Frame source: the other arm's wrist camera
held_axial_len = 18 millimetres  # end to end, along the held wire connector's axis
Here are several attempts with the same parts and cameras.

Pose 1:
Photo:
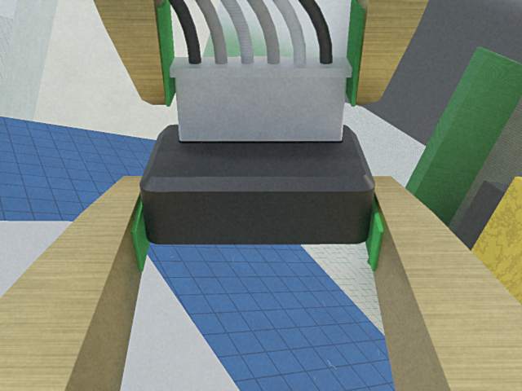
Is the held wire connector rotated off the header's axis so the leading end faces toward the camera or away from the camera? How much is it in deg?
0.0 degrees
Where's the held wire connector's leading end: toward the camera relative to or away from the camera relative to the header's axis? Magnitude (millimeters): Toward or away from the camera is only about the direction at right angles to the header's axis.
0.0 mm
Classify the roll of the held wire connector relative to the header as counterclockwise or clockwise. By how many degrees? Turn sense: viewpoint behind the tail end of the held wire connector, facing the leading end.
0.0 degrees
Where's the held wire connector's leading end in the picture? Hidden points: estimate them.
(260, 134)
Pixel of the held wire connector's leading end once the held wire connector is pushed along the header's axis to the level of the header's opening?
(260, 135)

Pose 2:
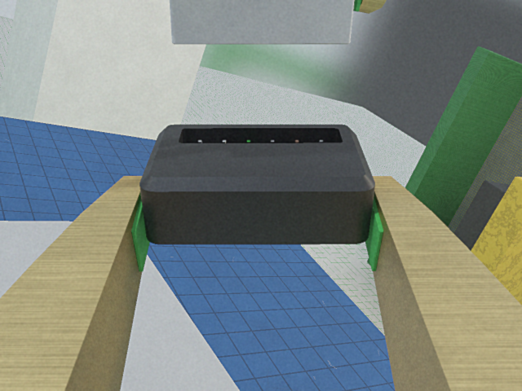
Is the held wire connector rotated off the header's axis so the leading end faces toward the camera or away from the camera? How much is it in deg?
Toward, 1.0 degrees
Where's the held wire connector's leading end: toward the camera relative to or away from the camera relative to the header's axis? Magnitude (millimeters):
Toward, 0.2 mm
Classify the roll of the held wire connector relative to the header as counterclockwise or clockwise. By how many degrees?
Counterclockwise, 4.1 degrees
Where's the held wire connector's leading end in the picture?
(260, 40)
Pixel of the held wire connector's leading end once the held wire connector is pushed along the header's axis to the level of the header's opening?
(260, 135)

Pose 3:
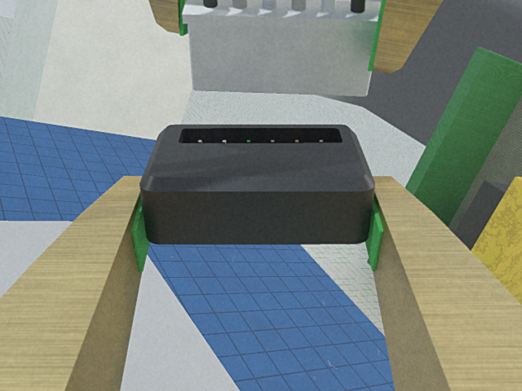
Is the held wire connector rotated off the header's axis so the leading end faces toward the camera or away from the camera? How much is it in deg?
Away, 13.5 degrees
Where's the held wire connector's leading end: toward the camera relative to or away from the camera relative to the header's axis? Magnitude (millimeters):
Toward, 3.3 mm
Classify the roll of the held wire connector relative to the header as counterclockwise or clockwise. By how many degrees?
Clockwise, 1.4 degrees
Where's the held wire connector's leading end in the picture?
(279, 83)
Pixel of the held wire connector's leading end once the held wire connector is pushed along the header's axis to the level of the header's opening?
(278, 141)

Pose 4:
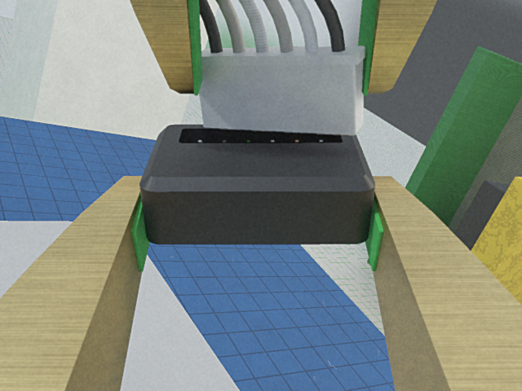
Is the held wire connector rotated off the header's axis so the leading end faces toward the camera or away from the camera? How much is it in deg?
Toward, 4.1 degrees
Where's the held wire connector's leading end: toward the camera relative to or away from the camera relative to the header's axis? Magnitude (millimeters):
Away, 0.1 mm
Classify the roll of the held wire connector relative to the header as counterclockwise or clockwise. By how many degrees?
Clockwise, 22.9 degrees
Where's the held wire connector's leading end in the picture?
(280, 126)
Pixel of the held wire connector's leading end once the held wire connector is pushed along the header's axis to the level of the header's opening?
(280, 135)

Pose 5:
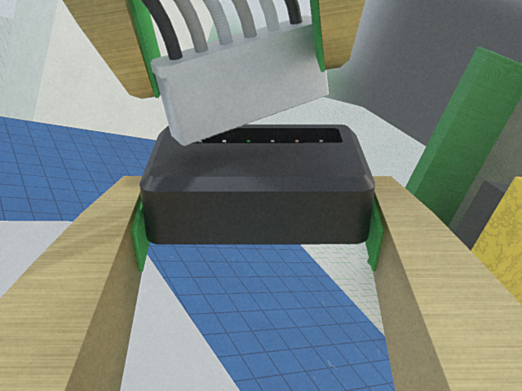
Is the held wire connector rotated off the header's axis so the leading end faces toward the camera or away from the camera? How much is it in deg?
0.0 degrees
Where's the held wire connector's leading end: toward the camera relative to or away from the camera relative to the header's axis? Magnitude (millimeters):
Toward, 1.2 mm
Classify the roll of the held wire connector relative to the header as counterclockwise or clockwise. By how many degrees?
Counterclockwise, 27.3 degrees
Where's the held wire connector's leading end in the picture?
(252, 114)
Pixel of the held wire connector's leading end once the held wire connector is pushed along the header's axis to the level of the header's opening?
(252, 137)

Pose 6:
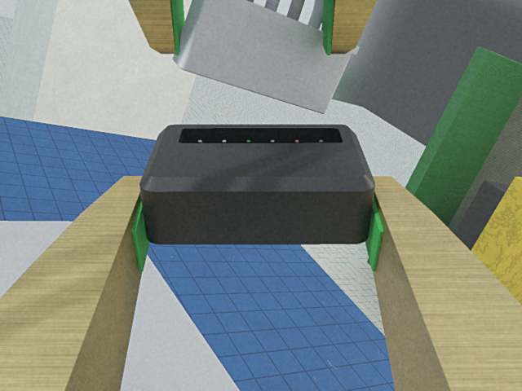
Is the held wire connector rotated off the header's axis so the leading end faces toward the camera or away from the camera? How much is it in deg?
Toward, 9.4 degrees
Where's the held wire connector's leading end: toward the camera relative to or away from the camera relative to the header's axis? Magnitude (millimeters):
Away, 0.9 mm
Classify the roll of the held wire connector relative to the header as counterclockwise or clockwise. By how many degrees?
Counterclockwise, 22.0 degrees
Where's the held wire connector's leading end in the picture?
(252, 88)
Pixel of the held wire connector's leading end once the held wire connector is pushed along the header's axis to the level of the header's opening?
(252, 134)

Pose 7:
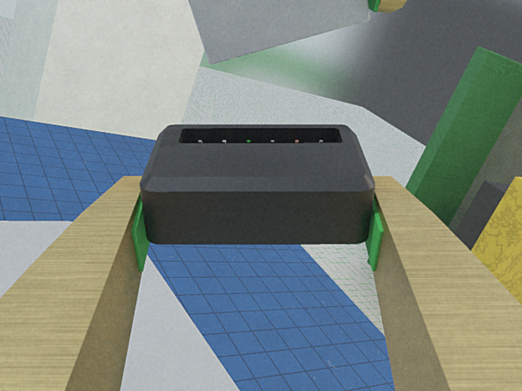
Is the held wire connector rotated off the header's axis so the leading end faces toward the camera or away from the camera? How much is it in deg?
Away, 6.6 degrees
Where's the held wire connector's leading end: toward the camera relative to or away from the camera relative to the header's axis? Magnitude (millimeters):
Away, 8.9 mm
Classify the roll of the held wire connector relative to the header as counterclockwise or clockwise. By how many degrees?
Counterclockwise, 4.3 degrees
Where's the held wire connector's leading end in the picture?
(286, 37)
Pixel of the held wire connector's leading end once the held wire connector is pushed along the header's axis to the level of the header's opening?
(284, 121)

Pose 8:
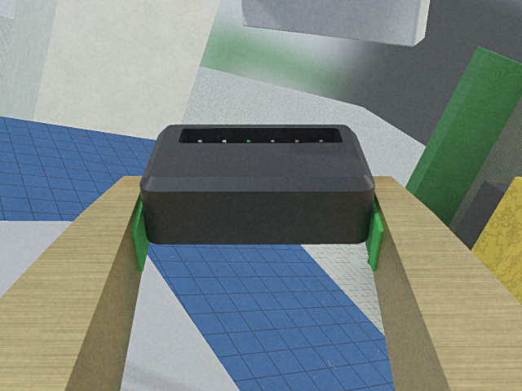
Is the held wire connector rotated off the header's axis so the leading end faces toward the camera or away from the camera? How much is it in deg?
Toward, 0.9 degrees
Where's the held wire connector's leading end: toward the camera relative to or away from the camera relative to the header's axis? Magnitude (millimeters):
Toward, 3.6 mm
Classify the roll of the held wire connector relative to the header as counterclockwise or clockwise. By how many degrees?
Clockwise, 29.3 degrees
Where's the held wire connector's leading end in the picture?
(328, 31)
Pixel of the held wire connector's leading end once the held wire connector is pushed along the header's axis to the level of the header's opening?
(321, 143)
